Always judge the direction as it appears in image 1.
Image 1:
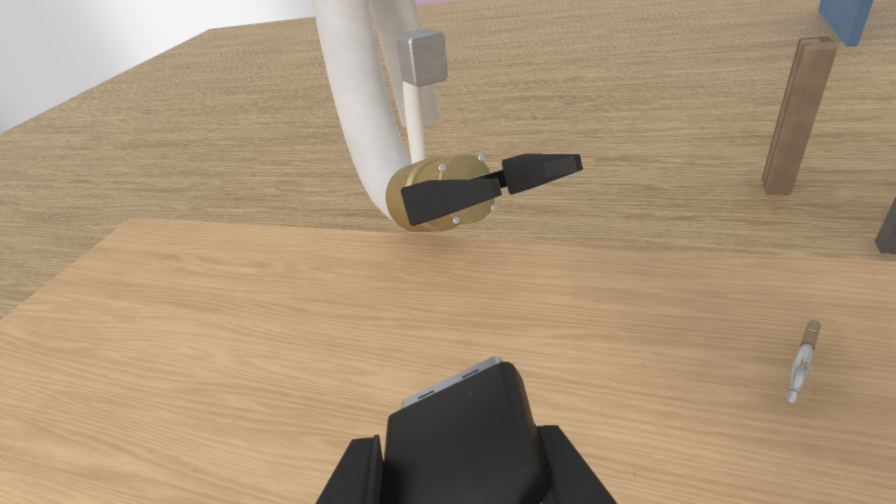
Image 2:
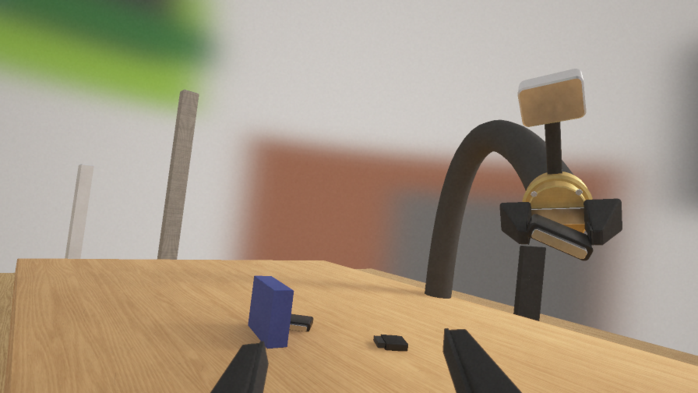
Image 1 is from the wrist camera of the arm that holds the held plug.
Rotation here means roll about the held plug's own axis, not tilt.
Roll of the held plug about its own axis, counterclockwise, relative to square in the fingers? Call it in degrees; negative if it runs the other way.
27
